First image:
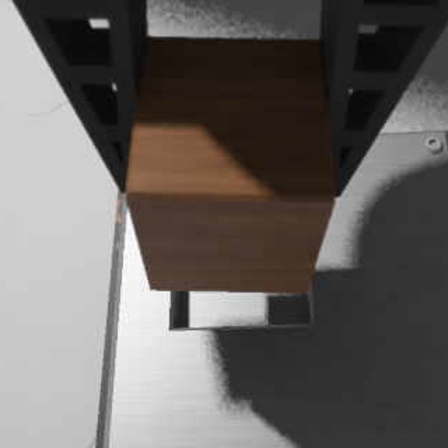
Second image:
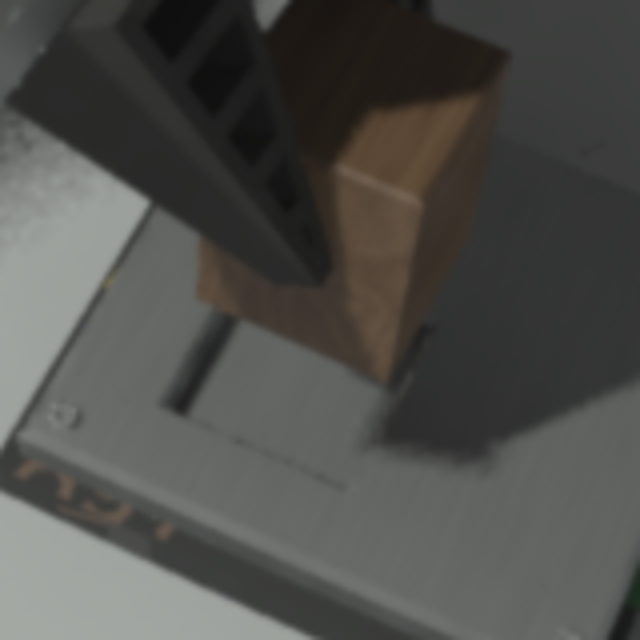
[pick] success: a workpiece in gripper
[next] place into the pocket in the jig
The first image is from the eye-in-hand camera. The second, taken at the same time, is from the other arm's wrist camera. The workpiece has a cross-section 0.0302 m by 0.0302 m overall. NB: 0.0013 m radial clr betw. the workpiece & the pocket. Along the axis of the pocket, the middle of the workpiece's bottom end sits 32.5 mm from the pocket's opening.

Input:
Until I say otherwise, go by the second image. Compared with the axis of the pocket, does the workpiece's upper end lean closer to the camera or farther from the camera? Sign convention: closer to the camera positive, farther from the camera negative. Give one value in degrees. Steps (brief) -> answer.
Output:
Leading end at (335, 269)
30 mm back along its center line: (355, 137)
If it were straight, that would be at (350, 154)
The difference has a component of 17.9 px farther from the camera
At about 6.17 px/mm, that's 17.9 / 6.17 = 2.9 mm
Its upper end leans asin(2.9 / 30) = 6° that way, so its leading end points closer to the camera
Answer: -6

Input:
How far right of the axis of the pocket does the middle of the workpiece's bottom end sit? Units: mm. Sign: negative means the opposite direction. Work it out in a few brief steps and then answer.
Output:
Leading end at (335, 269), pocket at (300, 363)
Gap along the axis ≈ 32.5 mm
Pushed straight in, it lands at (321, 372)
Its miss has a component of 22.6 px right
Scale that way ≈ 6.19 px/mm
Offset = 22.6 / 6.19 = 3.7 mm
Answer: 3.7

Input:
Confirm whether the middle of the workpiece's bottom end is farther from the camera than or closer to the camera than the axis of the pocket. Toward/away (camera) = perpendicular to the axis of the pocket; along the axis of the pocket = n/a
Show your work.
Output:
The second image: leading end at (335, 269), pocket at (300, 363)
The first image: leading end at (229, 221), pocket at (240, 258)
Let g be the gap along the axis, d the offset away from the second image's camera, and s the offset to the right in the second image
s ≈ 3.6 mm
In the second image it looks 14.3 mm out along the axis: 0.47 g + 0.88 d - 0.01 s = 14.3
In the first image it looks -0.5 mm across the axis (right is positive): 0.99 d + 0.14 s = -0.5
Solving: g = 32.4 mm, d = -1.0 mm
Answer: Closer

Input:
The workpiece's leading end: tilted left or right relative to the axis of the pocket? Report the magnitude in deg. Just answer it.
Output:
Left, 1°

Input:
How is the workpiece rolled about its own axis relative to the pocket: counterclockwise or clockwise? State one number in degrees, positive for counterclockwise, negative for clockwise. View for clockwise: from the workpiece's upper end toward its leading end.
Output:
-2

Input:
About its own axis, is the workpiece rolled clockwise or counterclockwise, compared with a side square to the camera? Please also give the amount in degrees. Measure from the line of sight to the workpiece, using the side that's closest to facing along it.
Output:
Clockwise, 19°

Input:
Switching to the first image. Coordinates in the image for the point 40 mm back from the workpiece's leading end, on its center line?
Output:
(231, 115)

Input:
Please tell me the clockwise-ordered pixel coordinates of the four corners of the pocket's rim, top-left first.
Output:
(177, 201), (301, 195), (310, 322), (172, 327)

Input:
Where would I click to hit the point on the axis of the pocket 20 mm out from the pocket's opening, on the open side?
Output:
(233, 227)

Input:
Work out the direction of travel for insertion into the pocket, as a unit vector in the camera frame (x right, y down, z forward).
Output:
[0.08, 0.53, 0.85]

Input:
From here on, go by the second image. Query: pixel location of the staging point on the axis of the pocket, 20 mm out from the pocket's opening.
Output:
(307, 302)

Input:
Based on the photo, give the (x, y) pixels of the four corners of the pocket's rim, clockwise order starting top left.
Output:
(252, 247), (432, 324), (350, 487), (163, 403)

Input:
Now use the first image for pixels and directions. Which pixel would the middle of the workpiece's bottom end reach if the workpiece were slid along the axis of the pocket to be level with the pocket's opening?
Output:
(241, 273)

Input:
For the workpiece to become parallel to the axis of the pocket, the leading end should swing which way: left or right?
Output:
Right
